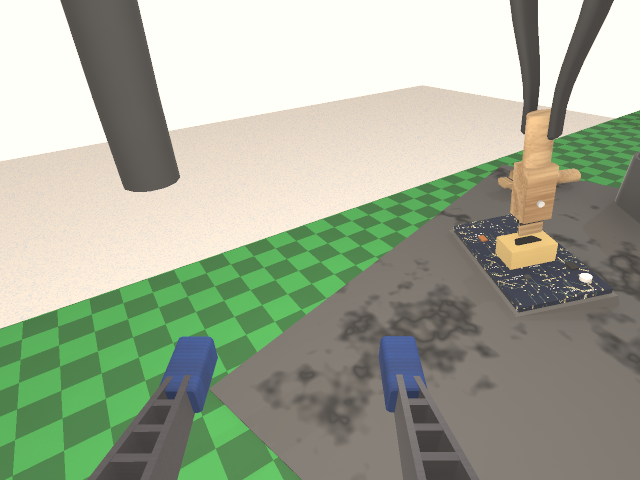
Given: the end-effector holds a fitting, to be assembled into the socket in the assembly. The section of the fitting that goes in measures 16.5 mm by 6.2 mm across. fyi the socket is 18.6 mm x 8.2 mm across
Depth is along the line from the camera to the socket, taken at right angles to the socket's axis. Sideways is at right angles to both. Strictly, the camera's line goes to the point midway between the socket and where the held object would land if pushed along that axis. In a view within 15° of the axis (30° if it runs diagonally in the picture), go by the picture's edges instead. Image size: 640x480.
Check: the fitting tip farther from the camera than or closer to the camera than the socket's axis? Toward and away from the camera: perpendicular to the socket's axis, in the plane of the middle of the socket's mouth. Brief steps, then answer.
Tip at (528, 232), socket at (526, 240)
Gap along the axis ≈ 3.4 mm
Pushed straight in, it lands at (527, 236)
Its miss has a component of 3.9 px farther from the camera
Scale that way ≈ 0.77 px/mm
Offset = 3.9 / 0.77 = 5.1 mm
Answer: farther
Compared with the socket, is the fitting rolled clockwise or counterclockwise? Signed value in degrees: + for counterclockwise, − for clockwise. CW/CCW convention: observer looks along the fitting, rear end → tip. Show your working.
Across its tip, its midline runs from (517, 234) to (538, 230)
Matched to the socket, that would run from (517, 234) to (538, 229)
So it's rolled about 1° clockwise
Answer: -1
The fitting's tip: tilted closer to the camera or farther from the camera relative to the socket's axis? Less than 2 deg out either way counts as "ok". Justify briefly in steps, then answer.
Tip at (528, 232)
50 mm back along its center line: (536, 164)
If it were straight, that would be at (537, 165)
The difference has a component of 0.6 px farther from the camera
At about 0.64 px/mm, that's 0.6 / 0.64 = 0.9 mm
Its rear end leans asin(0.9 / 50) = 1° that way, so its tip points closer to the camera
Answer: ok
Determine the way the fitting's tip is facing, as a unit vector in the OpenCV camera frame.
[0.17, 0.84, 0.52]
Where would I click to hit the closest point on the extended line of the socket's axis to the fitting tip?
(527, 236)
